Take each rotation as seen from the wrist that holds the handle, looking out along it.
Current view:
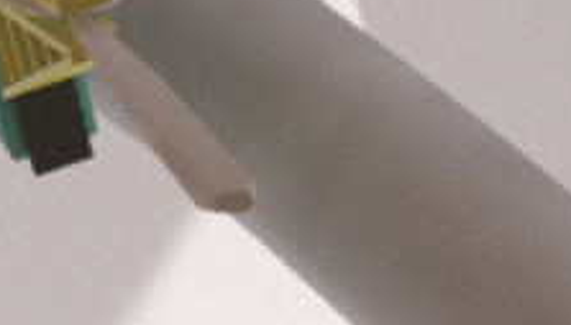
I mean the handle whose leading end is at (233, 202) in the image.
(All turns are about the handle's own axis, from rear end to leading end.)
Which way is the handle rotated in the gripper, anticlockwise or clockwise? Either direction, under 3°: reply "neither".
Anticlockwise
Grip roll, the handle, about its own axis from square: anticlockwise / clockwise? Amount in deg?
17° anticlockwise
